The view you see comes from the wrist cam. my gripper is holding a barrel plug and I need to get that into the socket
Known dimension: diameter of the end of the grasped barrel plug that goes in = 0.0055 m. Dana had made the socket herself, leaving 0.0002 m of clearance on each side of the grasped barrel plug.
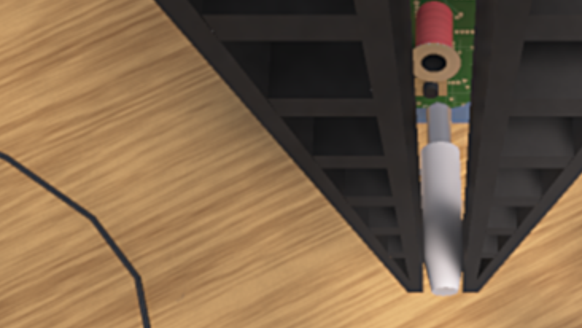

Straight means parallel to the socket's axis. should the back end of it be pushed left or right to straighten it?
left
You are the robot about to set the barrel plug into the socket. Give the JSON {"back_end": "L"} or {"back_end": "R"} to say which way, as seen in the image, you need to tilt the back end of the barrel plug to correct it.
{"back_end": "L"}
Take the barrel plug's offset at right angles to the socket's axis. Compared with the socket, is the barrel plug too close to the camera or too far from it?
Too far
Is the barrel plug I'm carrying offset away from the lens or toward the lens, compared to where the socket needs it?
It's offset away from the lens.
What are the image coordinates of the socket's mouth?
[433, 63]
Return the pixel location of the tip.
[438, 108]
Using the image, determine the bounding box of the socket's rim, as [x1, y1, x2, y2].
[420, 53, 447, 72]
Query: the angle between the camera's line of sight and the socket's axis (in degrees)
50 degrees
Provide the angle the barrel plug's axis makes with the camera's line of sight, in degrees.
55 degrees
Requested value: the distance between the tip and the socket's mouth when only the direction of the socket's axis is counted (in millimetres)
9.9 mm
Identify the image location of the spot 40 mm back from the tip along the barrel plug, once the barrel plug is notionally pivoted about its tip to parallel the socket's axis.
[438, 277]
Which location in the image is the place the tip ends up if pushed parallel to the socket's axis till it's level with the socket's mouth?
[438, 69]
